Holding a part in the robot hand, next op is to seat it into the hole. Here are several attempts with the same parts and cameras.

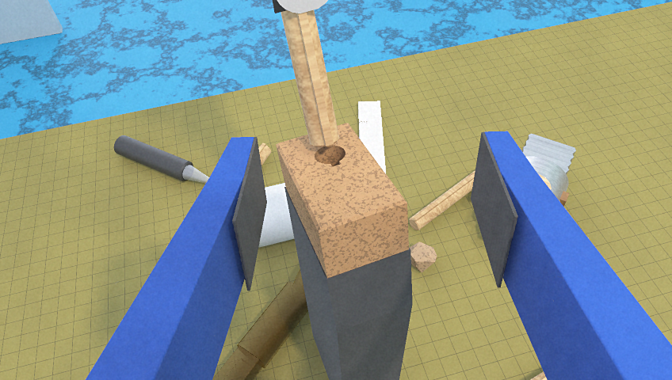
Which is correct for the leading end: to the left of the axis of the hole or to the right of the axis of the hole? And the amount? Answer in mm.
Left, 1 mm
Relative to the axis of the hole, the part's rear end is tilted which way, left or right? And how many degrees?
Left, 3°
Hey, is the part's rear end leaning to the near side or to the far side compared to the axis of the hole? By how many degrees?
Far side, 18°
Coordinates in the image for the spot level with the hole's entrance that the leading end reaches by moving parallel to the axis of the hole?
[326, 150]
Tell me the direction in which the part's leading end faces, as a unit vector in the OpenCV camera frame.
[0.19, 0.91, 0.37]
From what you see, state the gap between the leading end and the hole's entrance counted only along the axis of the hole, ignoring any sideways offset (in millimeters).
3 mm

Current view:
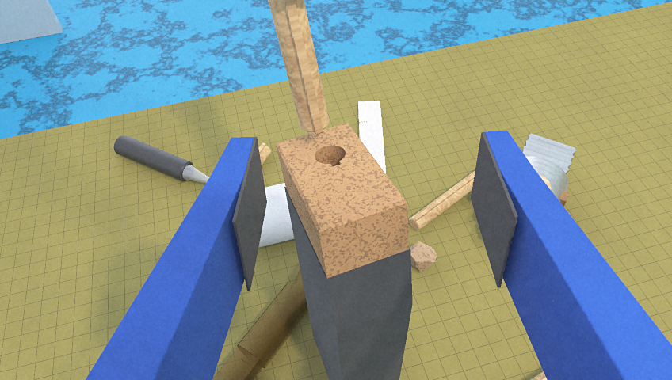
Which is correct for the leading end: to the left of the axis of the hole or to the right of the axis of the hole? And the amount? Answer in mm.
Left, 3 mm
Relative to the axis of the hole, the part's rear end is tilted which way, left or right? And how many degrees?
Left, 3°
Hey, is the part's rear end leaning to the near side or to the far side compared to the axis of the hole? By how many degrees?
Far side, 1°
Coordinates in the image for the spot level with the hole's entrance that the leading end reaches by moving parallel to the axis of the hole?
[318, 143]
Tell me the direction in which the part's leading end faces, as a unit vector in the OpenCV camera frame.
[0.17, 0.76, 0.63]
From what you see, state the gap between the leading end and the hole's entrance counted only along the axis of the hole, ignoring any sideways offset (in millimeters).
7 mm

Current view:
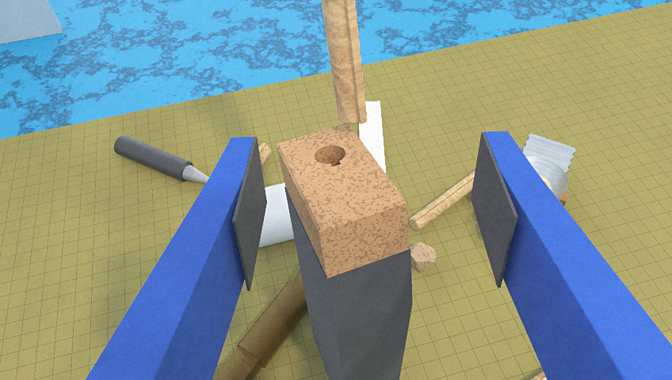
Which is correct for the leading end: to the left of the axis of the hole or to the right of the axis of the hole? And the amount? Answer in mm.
Right, 8 mm
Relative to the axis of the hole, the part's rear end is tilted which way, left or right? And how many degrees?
Left, 1°
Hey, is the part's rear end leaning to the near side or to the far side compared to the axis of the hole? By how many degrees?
Far side, 3°
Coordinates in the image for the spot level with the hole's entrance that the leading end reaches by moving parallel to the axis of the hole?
[354, 132]
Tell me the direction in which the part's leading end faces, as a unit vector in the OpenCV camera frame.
[0.13, 0.79, 0.60]
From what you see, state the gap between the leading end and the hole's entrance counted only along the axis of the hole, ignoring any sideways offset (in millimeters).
6 mm
